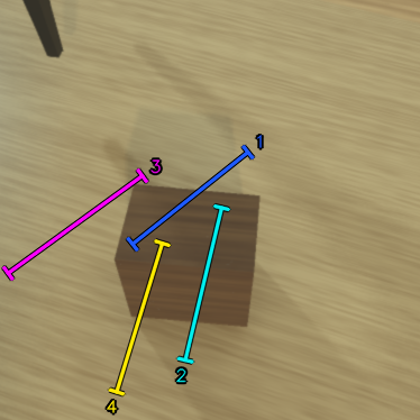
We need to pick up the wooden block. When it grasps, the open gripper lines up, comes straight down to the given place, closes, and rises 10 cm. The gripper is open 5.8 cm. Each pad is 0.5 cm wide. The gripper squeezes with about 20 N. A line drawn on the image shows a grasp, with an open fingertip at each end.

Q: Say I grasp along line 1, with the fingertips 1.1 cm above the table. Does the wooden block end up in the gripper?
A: No.
